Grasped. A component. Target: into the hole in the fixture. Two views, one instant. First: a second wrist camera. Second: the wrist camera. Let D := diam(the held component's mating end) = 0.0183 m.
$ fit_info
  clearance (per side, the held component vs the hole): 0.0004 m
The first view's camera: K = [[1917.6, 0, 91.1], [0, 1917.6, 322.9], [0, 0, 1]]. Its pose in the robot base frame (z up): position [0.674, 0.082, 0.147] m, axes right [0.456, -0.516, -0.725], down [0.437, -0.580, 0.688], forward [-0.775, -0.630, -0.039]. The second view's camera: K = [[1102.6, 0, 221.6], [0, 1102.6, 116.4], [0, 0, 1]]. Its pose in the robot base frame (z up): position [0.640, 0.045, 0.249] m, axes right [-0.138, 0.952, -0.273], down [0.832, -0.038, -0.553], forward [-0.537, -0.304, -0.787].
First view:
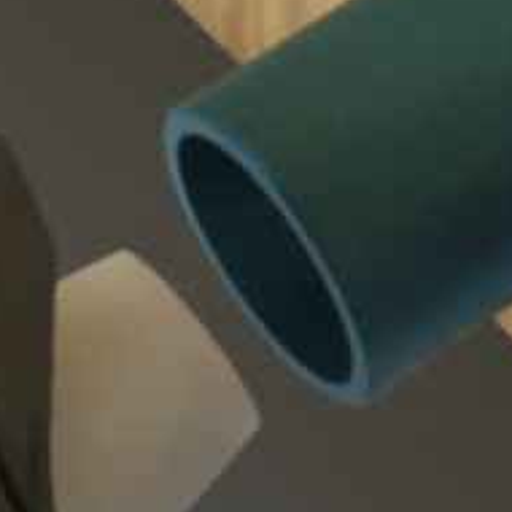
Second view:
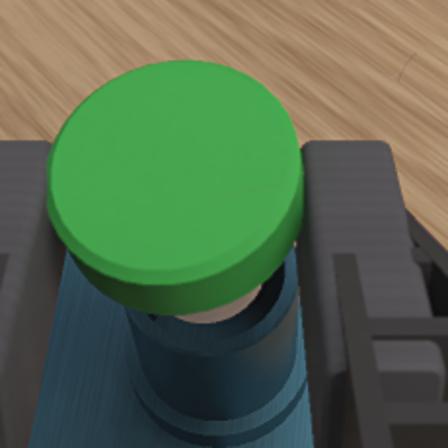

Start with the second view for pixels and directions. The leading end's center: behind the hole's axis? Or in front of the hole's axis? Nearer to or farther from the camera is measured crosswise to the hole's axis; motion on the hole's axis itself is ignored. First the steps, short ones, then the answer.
The second view: leading end at [206, 267], hole at [208, 268]
The first view: leading end at [187, 340], hole at [262, 260]
Let g be the gap along the axis, d the offset away from the second view's camera, and s the offset to the right in the second view
s ≈ -0.2 mm
In the second view it looks 0.2 mm out along the axis: 0.43 g + 0.9 d = 0.2
In the first view it looks 6.5 mm out along the axis: 0.96 g + 0.25 d - 0.11 s = 6.5
Solving: g = 7.6 mm, d = -3.4 mm
Answer: in front
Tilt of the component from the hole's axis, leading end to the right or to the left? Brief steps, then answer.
Leading end at [206, 267]
20 mm back along its center line: [176, 182]
If it were straight, that would be at [195, 181]
The difference has a component of 19.1 px to the left
At about 9.93 px/mm, that's 19.1 / 9.93 = 1.9 mm
Its rear end leans asin(1.9 / 20) = 5° that way, so its leading end points to the right
Answer: right
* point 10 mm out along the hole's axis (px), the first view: [133, 344]
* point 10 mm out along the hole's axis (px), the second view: [204, 231]
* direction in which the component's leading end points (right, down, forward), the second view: [0.14, 0.54, 0.83]
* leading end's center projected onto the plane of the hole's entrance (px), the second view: [210, 294]
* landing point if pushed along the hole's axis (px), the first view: [287, 274]
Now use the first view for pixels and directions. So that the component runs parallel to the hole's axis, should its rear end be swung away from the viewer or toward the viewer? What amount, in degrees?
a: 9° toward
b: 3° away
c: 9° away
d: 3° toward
d
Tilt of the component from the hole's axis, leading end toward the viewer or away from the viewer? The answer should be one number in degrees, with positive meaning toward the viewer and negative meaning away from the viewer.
3
